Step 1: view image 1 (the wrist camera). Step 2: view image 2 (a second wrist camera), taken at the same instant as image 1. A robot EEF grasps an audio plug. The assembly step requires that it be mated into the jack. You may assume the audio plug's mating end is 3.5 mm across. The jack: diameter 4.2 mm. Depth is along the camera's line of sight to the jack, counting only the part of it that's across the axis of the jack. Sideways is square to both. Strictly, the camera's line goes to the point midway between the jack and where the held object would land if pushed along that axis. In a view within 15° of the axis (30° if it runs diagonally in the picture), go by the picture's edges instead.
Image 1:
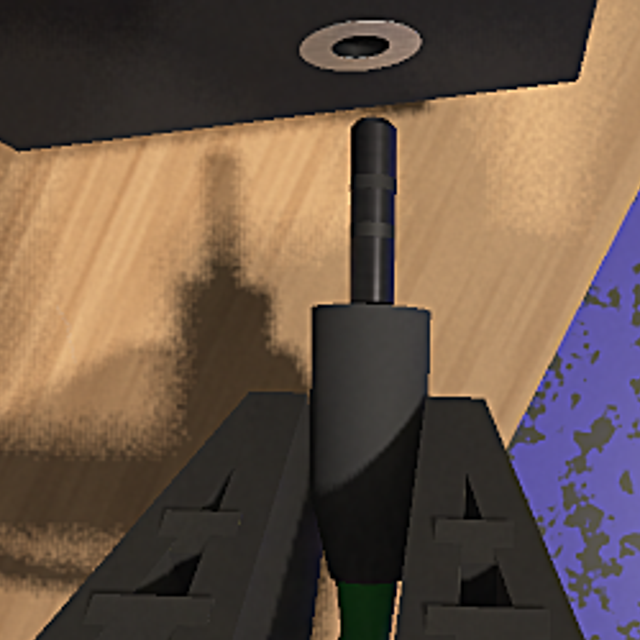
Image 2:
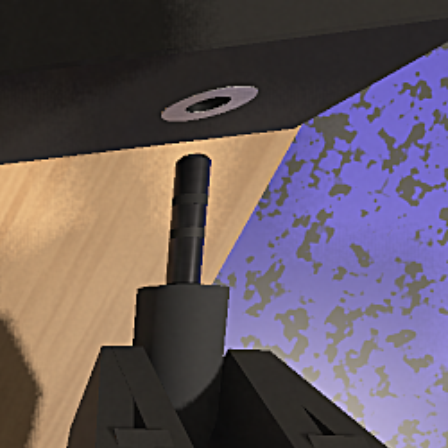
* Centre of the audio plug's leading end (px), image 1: (374, 121)
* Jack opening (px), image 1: (360, 46)
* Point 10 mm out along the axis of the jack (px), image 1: (376, 190)
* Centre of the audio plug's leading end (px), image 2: (193, 156)
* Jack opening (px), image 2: (208, 104)
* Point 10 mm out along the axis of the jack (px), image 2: (213, 204)
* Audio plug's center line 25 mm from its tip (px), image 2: (173, 387)
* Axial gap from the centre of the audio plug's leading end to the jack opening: 4.1 mm
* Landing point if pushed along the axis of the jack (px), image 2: (191, 117)
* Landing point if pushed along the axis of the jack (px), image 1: (368, 65)
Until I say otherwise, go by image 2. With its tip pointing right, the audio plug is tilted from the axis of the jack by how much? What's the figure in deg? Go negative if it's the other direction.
+7
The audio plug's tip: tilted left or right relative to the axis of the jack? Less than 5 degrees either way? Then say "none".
Right
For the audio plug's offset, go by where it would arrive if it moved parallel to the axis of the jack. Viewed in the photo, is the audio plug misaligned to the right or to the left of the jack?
Left
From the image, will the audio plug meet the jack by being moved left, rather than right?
No
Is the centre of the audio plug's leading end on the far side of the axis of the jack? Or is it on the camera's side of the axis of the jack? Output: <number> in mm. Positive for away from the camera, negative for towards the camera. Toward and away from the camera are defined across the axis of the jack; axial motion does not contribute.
+3.3
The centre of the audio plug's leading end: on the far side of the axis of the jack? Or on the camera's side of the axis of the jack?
Far side
